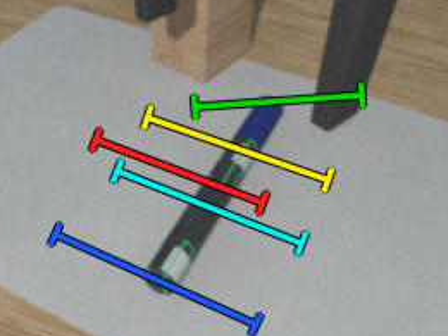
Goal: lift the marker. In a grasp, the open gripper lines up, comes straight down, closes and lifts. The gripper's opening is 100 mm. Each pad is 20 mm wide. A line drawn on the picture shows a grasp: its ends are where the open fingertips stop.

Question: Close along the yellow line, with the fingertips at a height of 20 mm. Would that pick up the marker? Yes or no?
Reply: No
